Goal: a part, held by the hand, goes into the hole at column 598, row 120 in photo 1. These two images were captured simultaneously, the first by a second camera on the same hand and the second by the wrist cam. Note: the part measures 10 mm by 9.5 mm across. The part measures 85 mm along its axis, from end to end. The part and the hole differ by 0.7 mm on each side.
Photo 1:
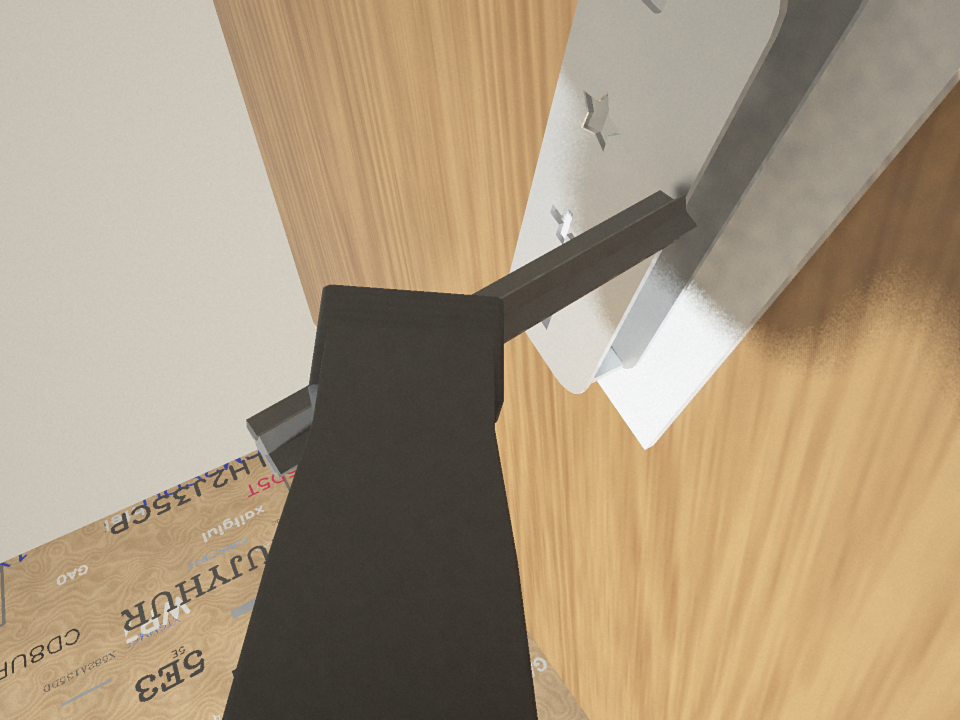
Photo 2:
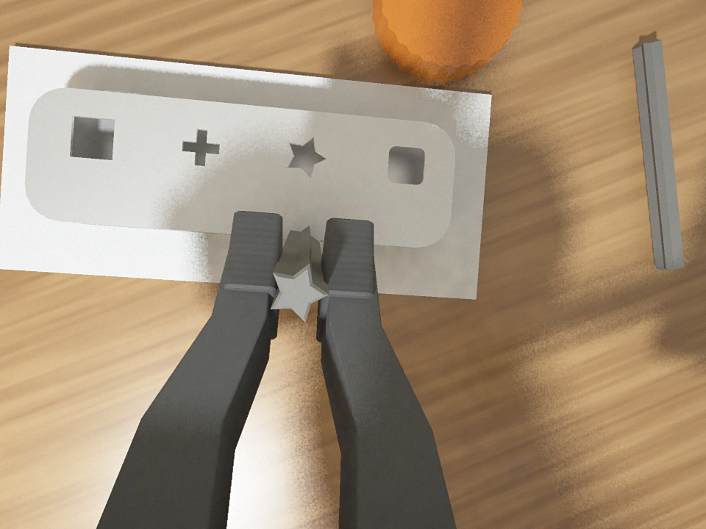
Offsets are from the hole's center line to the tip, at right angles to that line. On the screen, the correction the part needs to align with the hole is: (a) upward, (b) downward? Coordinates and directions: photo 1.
(a) upward
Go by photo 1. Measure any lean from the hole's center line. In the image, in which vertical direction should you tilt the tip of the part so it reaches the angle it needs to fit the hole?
Down
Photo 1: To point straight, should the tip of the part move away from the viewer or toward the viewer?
toward
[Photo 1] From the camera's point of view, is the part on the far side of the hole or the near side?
The near side
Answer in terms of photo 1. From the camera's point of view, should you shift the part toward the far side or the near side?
The far side
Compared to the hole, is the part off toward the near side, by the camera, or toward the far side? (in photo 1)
Toward the near side, 16 mm.
